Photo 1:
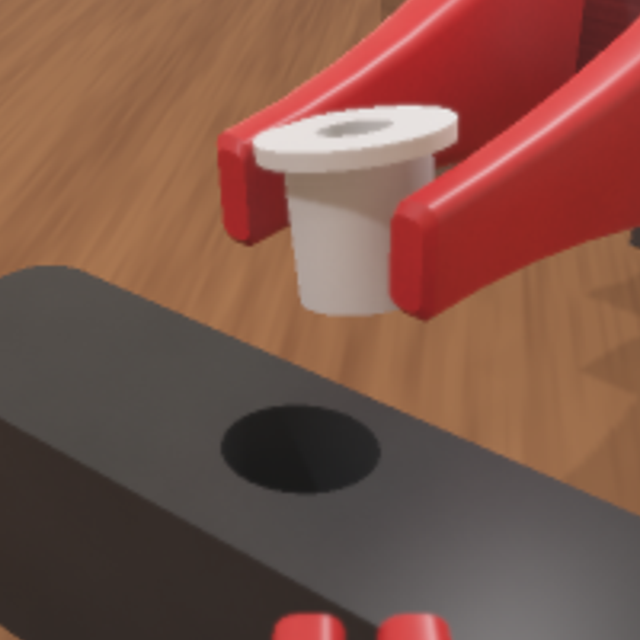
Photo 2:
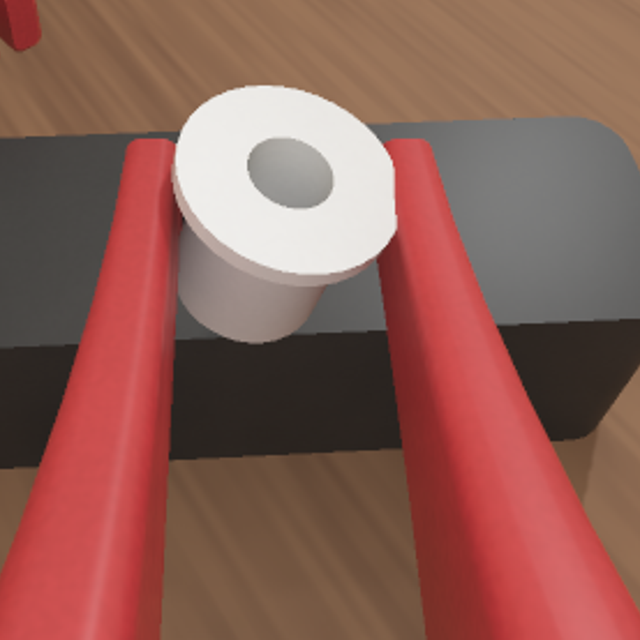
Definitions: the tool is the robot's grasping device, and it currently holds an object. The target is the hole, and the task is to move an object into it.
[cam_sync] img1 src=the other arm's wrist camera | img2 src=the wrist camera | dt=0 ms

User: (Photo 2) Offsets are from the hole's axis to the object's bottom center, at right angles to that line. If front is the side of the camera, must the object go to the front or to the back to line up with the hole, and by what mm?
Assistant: To the back, 14.0 mm.
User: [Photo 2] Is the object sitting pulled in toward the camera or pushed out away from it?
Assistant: Pulled in toward the camera, 14.0 mm.
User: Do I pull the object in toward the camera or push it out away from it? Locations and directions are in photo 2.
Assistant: Push it out away from the camera, 14.0 mm.
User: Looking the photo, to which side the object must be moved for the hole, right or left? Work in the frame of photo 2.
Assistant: Left
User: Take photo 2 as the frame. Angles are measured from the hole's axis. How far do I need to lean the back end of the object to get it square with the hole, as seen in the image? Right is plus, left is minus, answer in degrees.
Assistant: -13°
